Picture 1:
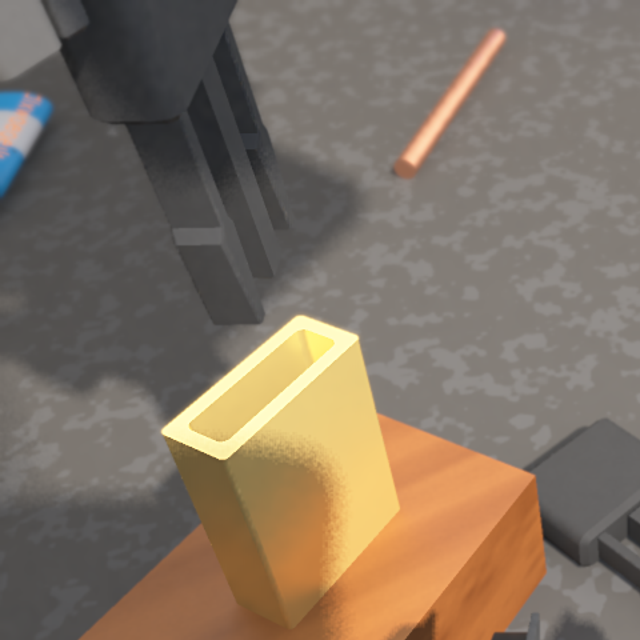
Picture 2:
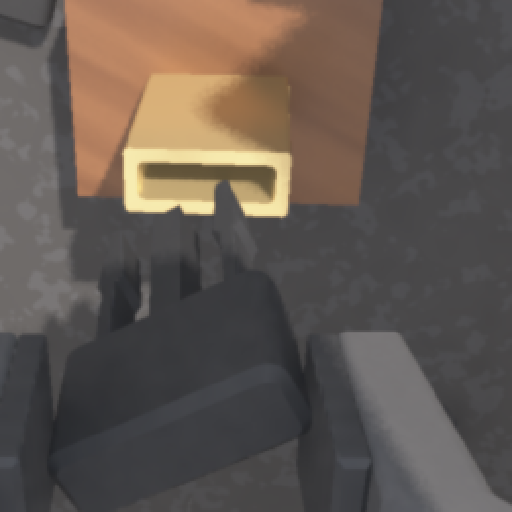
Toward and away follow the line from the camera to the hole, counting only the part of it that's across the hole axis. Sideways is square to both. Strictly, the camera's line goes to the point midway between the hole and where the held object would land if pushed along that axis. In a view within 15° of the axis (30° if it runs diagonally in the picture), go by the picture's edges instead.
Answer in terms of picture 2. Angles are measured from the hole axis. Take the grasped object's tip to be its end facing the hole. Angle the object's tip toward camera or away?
toward

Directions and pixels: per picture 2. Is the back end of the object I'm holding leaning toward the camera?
Yes.

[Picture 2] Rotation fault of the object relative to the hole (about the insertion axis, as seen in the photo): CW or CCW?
CCW

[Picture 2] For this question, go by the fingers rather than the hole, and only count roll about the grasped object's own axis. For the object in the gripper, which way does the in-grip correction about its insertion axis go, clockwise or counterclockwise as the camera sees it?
clockwise

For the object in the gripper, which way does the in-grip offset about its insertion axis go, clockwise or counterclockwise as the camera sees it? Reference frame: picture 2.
counterclockwise

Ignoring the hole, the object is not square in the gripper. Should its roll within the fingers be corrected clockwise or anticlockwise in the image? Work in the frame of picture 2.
Clockwise

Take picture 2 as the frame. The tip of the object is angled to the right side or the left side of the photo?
It is angled to the left side.

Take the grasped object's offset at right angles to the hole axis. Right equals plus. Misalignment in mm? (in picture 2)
-3 mm

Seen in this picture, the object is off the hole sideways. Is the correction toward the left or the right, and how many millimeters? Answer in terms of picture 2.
Toward the right, 3 mm
